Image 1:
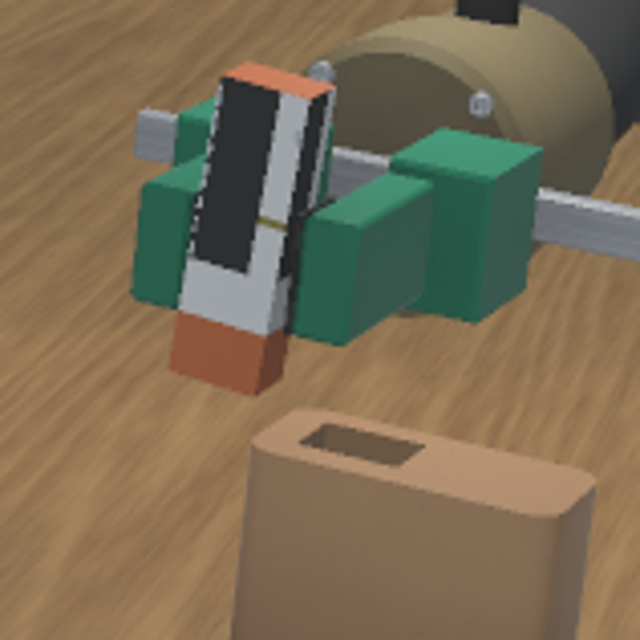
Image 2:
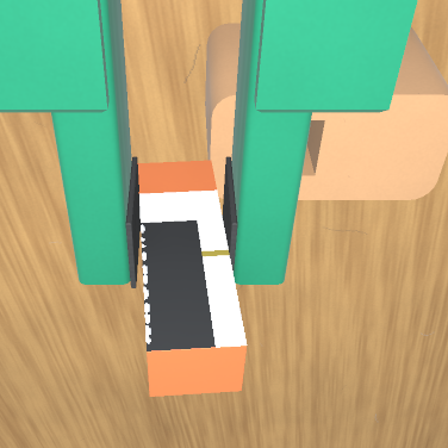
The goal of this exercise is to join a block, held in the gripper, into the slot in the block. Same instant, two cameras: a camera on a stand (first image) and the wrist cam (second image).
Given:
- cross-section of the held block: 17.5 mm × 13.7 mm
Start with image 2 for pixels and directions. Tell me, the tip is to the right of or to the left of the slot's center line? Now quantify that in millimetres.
26.7 mm left
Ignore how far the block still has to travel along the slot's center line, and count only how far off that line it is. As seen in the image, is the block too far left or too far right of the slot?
Too far left
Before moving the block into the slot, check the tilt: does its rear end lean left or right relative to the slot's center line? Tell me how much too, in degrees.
4° right
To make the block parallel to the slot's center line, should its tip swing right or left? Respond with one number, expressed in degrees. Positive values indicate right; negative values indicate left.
4
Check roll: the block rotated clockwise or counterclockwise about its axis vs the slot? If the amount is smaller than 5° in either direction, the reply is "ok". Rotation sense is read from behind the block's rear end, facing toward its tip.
ok
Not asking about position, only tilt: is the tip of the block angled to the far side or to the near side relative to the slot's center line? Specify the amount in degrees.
1° to the near side
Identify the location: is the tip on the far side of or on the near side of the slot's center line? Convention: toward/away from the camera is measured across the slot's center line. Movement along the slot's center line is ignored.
Far side
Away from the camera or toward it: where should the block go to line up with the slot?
Toward it
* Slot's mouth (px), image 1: (361, 444)
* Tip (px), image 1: (224, 375)
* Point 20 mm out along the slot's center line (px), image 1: (373, 340)
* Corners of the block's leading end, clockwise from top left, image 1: (167, 370), (196, 352), (281, 379), (254, 398)
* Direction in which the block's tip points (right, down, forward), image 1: [-0.16, 0.96, 0.24]
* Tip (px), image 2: (174, 185)
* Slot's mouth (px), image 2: (280, 149)
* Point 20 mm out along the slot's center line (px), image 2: (290, 197)
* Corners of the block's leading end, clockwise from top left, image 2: (137, 163), (211, 160), (209, 205), (140, 208)
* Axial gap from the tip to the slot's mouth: 8.6 mm
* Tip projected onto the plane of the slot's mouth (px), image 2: (175, 165)
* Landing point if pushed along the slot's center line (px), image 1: (220, 419)
